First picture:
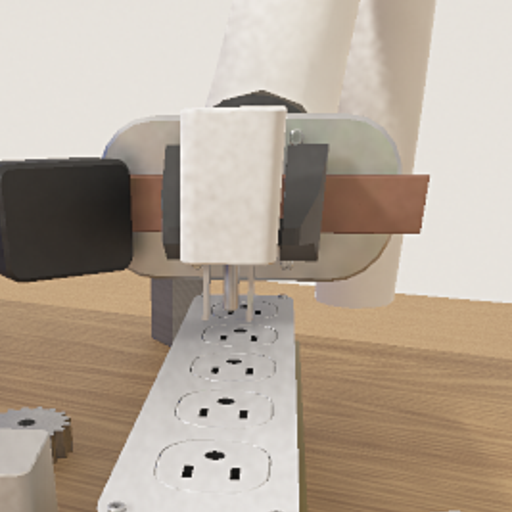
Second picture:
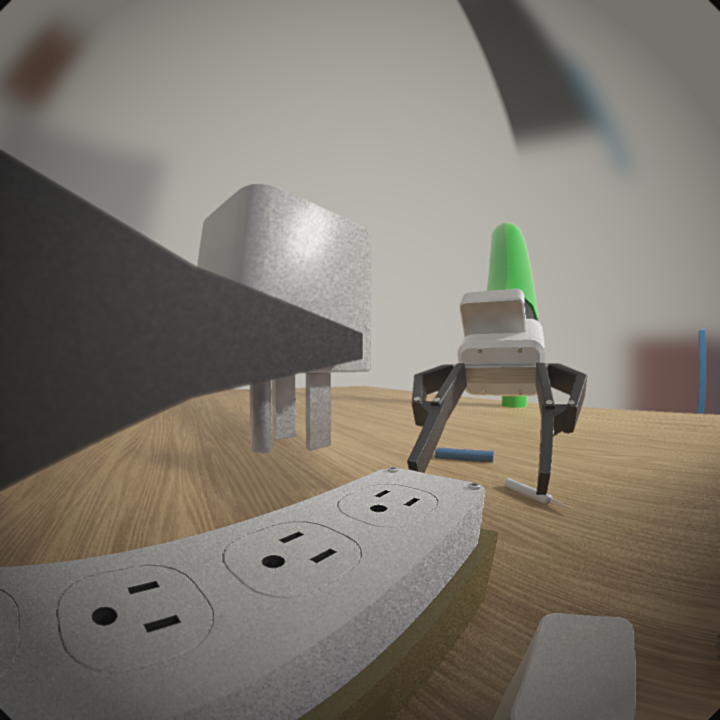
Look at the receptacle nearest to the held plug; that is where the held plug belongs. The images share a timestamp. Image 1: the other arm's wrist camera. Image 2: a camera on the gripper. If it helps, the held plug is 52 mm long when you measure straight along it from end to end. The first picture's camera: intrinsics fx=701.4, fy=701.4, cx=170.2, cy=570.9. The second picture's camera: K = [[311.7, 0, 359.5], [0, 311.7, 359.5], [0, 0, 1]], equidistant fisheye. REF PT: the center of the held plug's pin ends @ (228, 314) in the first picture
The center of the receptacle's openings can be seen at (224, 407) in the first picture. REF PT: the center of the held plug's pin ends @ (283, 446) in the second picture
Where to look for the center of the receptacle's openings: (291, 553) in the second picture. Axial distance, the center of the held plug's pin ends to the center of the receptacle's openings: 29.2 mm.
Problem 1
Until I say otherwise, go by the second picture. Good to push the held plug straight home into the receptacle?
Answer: Yes. It's lined up and straight, so slide it straight in.
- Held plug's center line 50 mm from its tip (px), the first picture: (235, 116)
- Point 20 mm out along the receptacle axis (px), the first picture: (226, 345)
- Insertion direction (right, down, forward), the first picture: [0.01, 0.83, 0.56]
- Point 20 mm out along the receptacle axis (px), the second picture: (286, 484)
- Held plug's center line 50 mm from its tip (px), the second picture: (288, 232)
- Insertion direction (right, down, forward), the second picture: [-0.01, 1.00, -0.01]
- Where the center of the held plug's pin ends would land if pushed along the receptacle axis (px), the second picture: (290, 552)
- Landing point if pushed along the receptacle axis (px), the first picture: (225, 407)
